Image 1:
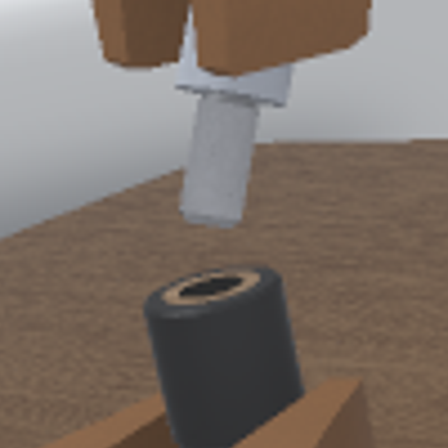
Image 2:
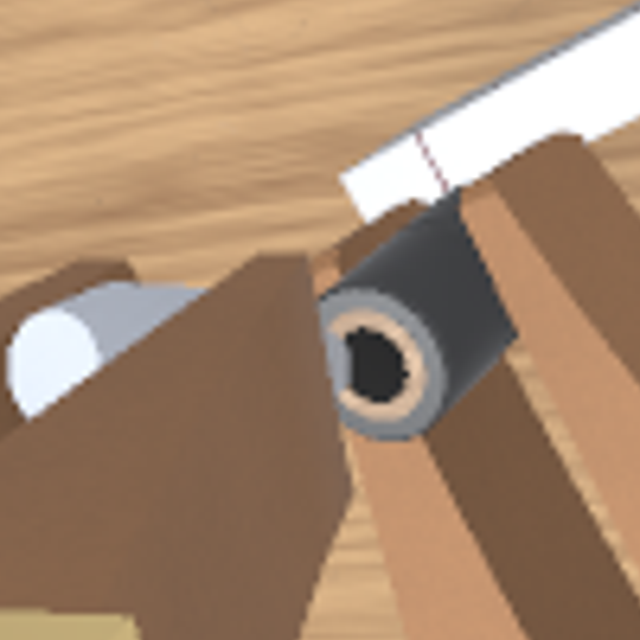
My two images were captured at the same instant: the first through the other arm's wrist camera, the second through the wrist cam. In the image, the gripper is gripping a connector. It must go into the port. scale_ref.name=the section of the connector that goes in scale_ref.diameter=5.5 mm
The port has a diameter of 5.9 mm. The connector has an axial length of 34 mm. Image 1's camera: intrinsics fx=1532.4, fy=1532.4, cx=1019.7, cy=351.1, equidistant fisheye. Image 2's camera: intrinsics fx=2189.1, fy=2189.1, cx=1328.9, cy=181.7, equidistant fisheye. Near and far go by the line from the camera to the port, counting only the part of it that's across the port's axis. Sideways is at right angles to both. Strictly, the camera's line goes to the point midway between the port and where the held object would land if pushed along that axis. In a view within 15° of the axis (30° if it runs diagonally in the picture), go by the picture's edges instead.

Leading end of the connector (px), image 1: (208, 225)
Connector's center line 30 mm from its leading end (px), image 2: (91, 368)

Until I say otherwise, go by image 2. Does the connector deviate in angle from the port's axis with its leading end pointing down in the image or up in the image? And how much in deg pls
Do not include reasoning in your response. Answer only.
Down, 17 degrees
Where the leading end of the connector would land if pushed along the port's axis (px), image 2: (350, 339)
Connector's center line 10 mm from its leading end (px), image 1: (228, 107)
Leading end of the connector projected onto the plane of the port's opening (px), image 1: (218, 278)
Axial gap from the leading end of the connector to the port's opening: 4.7 mm
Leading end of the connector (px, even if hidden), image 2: (321, 365)

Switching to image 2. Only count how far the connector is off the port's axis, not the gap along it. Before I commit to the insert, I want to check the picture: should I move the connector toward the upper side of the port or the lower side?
Move it toward the lower side in the picture.
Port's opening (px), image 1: (211, 287)
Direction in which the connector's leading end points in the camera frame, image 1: [-0.16, 0.99, 0.01]
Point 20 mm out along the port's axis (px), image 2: (240, 490)
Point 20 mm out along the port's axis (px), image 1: (170, 51)
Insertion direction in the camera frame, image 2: [0.05, -0.33, 0.94]

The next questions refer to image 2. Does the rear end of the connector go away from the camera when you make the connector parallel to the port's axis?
Yes

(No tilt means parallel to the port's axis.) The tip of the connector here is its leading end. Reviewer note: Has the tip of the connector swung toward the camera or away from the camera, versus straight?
The tip has swung 16° away from the camera.
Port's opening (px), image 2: (372, 365)
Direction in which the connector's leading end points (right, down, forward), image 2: [0.02, 0.07, 1.00]
